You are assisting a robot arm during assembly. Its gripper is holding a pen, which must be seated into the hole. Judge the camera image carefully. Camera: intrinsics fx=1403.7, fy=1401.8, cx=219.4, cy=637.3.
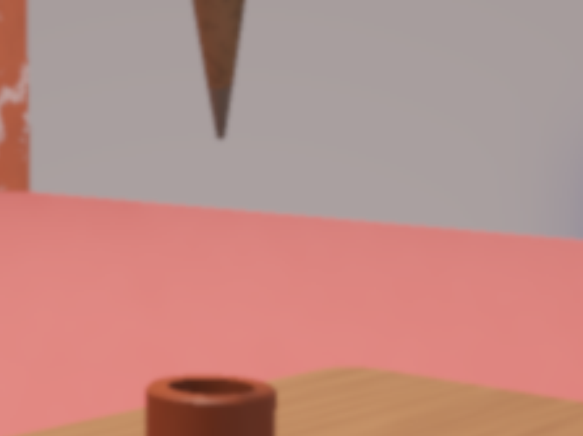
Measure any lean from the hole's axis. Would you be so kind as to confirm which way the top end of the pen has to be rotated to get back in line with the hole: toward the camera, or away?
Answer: Away
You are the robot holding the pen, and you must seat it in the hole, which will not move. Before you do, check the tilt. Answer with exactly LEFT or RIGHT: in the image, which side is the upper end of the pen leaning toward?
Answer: LEFT
